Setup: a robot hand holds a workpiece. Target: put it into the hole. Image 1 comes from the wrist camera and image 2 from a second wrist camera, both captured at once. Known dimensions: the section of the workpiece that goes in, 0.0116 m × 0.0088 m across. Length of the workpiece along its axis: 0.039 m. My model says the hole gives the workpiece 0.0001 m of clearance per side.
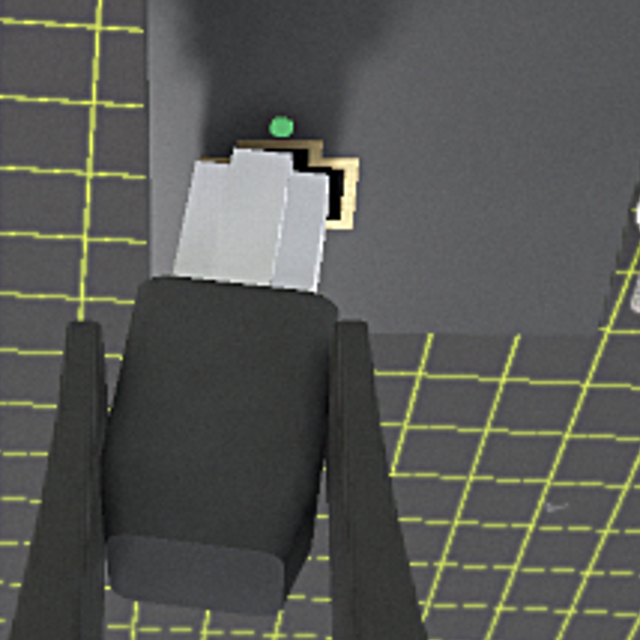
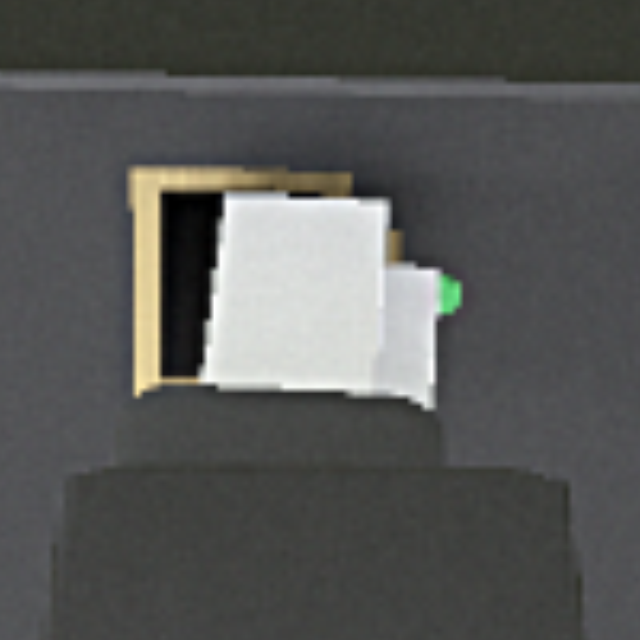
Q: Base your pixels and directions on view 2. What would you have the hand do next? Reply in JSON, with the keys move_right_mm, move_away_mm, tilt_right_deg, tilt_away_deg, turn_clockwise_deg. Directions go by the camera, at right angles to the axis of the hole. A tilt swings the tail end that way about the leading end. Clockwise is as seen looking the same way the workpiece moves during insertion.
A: {"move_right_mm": -2.8, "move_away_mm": 1.5, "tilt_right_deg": 4, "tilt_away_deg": 8, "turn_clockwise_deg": 1}
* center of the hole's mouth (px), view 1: [277, 193]
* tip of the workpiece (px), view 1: [262, 190]
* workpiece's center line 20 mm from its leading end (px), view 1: [230, 374]
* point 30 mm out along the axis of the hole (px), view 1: [286, 464]
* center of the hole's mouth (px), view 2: [239, 288]
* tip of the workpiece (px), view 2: [305, 305]
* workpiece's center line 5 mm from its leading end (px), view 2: [297, 381]
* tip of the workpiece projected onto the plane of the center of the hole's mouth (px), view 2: [305, 264]
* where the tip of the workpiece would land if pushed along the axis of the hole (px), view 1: [261, 171]
